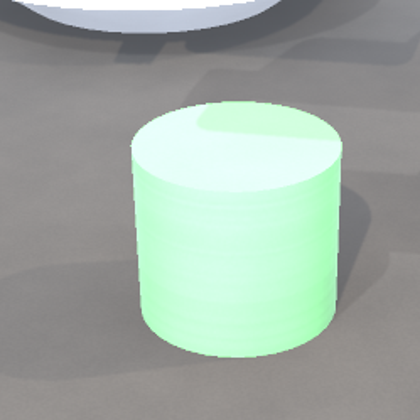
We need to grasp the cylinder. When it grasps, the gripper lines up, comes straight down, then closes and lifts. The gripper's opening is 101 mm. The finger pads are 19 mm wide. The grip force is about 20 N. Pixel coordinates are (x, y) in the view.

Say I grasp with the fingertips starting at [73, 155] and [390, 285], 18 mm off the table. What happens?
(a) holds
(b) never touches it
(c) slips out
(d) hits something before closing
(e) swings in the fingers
a
